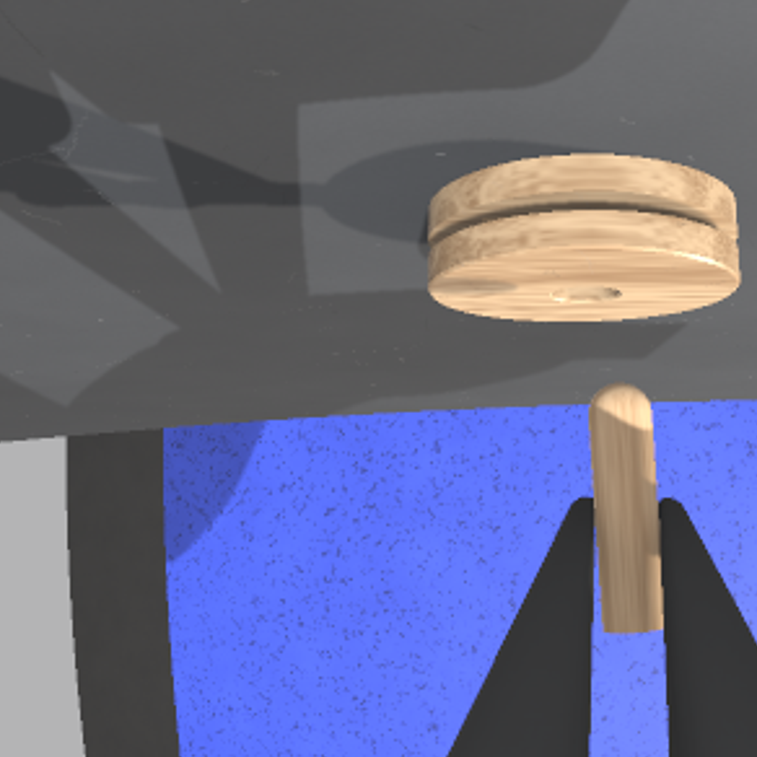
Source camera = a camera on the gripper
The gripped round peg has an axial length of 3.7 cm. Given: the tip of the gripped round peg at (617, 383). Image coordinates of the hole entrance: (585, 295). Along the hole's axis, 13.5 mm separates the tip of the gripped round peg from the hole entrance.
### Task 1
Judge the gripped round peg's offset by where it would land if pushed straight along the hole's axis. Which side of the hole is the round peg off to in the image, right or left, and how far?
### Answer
Right, 4 mm

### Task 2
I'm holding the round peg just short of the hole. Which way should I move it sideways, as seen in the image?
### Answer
Left.

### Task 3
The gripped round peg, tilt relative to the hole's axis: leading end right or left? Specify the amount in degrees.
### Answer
Left, 2°

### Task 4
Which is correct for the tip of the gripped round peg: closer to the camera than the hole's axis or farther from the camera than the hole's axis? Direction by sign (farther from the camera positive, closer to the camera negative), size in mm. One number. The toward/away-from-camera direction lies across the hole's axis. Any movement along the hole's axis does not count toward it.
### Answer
1

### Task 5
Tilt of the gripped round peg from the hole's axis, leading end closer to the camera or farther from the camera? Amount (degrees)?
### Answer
0°

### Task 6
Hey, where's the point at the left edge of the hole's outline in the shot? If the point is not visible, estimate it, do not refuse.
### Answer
(551, 296)

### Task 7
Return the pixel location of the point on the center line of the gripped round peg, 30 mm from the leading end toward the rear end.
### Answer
(631, 584)

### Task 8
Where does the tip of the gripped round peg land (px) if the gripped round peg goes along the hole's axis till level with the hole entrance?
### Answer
(615, 295)
